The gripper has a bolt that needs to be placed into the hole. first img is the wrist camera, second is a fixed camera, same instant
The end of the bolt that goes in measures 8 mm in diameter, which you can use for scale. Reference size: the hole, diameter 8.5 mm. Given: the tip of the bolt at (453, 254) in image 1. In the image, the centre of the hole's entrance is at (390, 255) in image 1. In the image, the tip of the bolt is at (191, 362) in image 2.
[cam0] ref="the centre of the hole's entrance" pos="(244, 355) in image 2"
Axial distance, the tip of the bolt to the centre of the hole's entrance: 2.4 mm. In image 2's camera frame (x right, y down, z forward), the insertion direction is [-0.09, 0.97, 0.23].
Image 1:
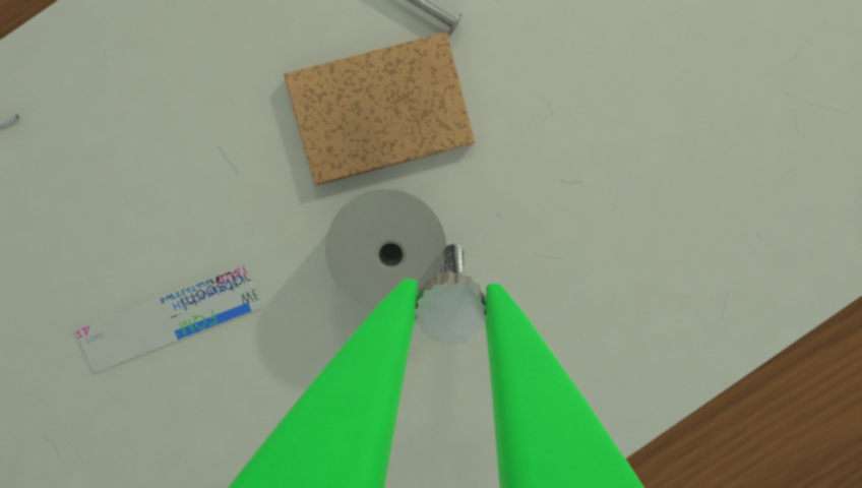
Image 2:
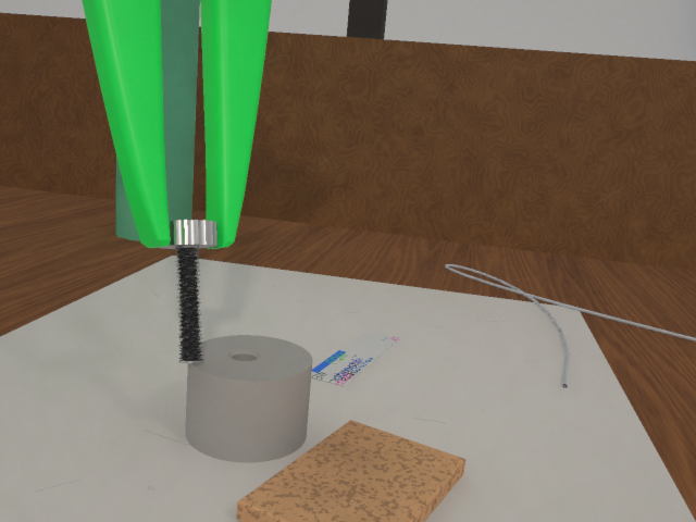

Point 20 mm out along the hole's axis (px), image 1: (389, 260)
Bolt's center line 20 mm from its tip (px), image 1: (452, 277)
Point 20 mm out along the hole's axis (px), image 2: (247, 299)
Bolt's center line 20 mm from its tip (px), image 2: (189, 299)
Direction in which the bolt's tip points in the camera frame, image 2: [0.04, 1.00, -0.04]
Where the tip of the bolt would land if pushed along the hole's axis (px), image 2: (190, 368)
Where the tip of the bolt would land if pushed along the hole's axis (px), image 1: (452, 253)

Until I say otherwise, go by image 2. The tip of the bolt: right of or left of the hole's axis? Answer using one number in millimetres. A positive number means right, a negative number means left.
-17.3

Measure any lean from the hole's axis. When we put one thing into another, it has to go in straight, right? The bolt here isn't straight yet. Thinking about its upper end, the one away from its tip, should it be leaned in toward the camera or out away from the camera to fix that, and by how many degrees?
In toward the camera, 17 degrees.

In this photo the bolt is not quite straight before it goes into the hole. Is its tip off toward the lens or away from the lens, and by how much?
Toward the lens, 17°

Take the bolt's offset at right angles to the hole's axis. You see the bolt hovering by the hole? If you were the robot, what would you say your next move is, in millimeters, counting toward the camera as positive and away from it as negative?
-13.1 mm

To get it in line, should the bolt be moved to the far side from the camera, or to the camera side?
To the far side from the camera, 13.1 mm.
